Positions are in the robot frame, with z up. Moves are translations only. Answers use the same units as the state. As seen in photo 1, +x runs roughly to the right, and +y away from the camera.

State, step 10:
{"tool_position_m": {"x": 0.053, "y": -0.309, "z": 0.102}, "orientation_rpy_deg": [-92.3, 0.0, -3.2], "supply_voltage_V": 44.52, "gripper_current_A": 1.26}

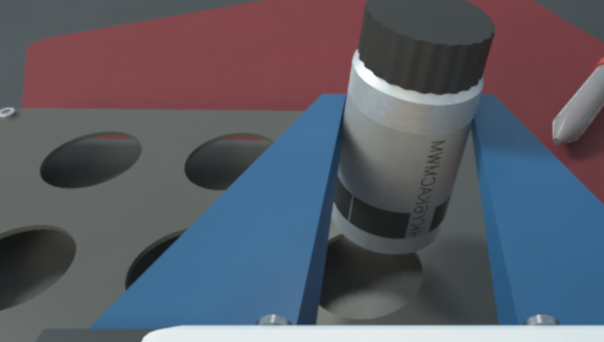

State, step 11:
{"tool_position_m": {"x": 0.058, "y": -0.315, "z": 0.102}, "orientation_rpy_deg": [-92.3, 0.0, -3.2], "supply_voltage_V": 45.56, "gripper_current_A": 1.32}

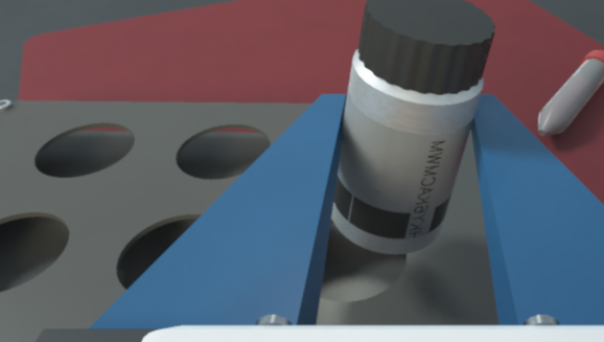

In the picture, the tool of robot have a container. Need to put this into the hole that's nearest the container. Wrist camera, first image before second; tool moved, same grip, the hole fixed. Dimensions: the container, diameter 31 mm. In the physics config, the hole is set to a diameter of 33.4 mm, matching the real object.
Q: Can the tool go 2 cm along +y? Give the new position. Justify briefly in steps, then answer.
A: Now at {"x": 0.058, "y": -0.315, "z": 0.102}
Move by {"x": 0.000, "y": 0.020, "z": 0.000}
x: 0.058 + 0.000 = 0.058
y: -0.315 + 0.020 = -0.295
z: 0.102 + 0.000 = 0.102
So: {"x": 0.058, "y": -0.295, "z": 0.102}
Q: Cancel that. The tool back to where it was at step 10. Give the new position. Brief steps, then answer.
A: Now at {"x": 0.058, "y": -0.315, "z": 0.102}
Move by {"x": -0.005, "y": 0.006, "z": 0.000}
x: 0.058 - 0.005 = 0.053
y: -0.315 + 0.006 = -0.309
z: 0.102 + 0.000 = 0.102
So: {"x": 0.053, "y": -0.309, "z": 0.102}
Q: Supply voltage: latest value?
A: 45.56 V
